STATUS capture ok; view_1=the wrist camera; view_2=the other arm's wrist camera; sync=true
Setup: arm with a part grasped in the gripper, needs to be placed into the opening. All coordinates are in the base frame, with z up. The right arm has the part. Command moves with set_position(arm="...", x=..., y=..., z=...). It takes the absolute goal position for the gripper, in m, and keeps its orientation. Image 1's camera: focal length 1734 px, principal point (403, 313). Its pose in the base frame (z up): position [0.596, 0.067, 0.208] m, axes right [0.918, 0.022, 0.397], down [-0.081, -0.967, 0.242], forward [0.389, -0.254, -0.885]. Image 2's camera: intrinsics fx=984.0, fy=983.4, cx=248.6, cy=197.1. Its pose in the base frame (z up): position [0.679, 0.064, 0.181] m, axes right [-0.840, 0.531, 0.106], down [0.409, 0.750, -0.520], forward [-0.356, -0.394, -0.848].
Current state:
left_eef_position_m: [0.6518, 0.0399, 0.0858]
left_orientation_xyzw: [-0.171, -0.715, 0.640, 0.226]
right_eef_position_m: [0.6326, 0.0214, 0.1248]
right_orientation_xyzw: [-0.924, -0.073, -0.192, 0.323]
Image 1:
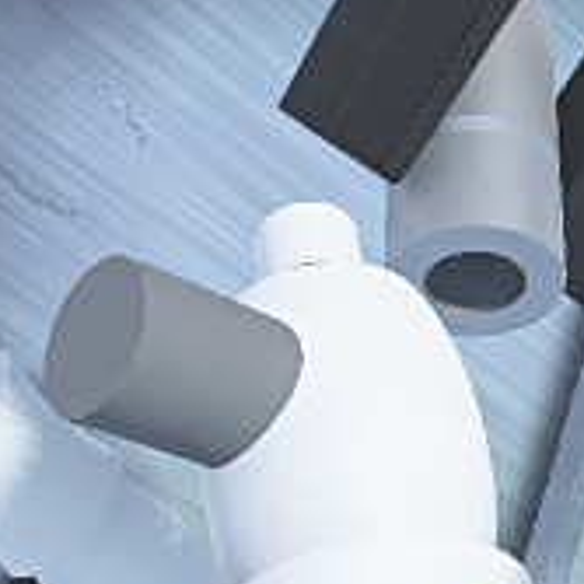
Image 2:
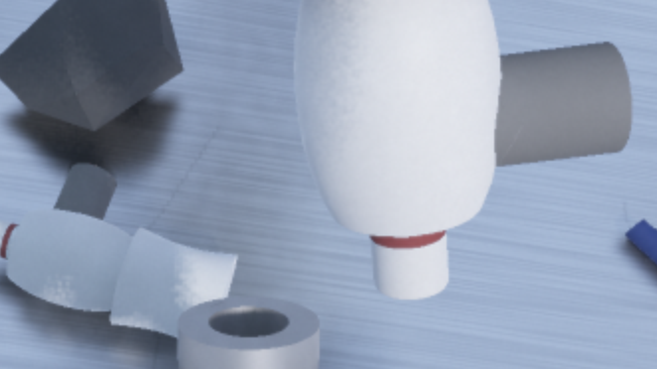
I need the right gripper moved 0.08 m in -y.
set_position(arm="right", x=0.6326, y=-0.0586, z=0.1248)
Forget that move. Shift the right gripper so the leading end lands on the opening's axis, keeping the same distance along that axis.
set_position(arm="right", x=0.6462, y=0.0139, z=0.1241)
